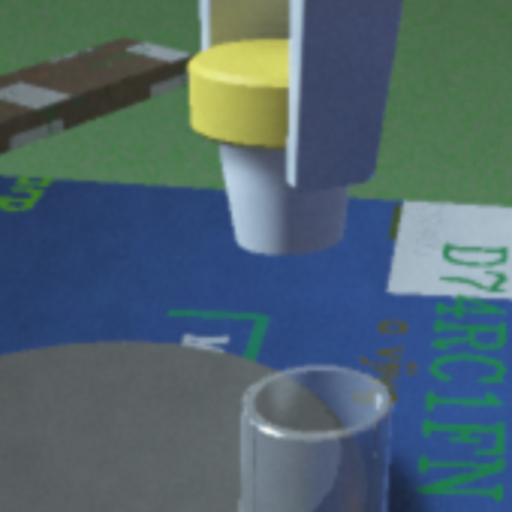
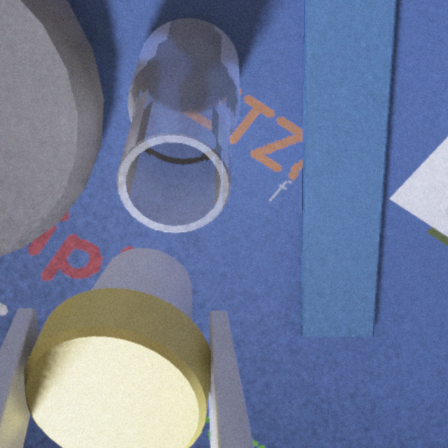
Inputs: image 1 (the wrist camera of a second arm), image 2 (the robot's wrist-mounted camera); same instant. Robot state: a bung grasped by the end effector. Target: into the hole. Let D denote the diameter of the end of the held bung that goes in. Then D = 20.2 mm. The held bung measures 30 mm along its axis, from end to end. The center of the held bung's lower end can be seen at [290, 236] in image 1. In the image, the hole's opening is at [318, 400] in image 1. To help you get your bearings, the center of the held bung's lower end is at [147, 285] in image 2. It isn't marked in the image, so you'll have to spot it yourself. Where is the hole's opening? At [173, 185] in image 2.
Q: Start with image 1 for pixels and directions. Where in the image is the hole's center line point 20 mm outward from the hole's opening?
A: [322, 294]
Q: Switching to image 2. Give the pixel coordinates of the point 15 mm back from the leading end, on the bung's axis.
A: [131, 339]
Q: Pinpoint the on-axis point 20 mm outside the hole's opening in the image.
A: [166, 235]
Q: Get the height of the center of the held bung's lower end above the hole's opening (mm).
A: 30
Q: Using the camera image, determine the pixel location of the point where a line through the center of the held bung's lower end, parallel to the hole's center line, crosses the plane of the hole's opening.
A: [160, 202]
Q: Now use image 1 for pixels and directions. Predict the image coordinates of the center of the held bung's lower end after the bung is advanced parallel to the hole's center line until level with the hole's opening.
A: [285, 399]
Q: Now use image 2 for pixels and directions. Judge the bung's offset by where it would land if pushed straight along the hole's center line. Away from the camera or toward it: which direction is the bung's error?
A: Away from the camera.
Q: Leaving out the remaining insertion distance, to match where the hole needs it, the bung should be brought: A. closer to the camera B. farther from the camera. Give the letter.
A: A
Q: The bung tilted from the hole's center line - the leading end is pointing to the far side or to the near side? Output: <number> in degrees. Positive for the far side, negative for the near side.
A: -1
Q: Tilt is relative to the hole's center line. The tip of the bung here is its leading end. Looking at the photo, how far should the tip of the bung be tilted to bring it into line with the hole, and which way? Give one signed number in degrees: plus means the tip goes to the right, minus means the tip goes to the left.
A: -5°
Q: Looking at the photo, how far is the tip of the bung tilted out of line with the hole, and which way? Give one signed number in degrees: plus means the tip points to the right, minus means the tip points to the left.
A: 5°
